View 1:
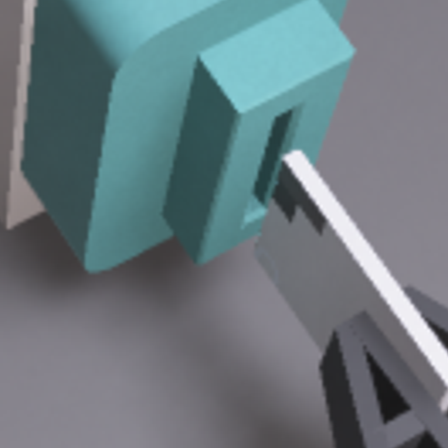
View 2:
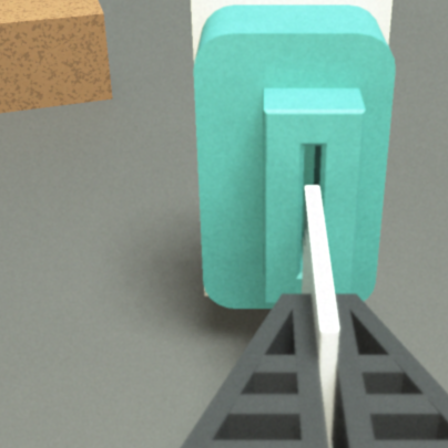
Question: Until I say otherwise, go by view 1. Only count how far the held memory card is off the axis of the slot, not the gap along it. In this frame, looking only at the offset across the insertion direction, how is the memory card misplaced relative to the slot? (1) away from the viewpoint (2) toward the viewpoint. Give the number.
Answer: 1

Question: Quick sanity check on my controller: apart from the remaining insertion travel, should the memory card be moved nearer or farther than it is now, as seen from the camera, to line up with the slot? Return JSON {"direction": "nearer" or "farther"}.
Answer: {"direction": "nearer"}

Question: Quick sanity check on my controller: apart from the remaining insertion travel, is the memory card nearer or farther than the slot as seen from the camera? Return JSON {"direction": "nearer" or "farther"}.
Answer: {"direction": "farther"}

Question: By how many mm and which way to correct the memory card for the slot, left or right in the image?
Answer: 2 mm right
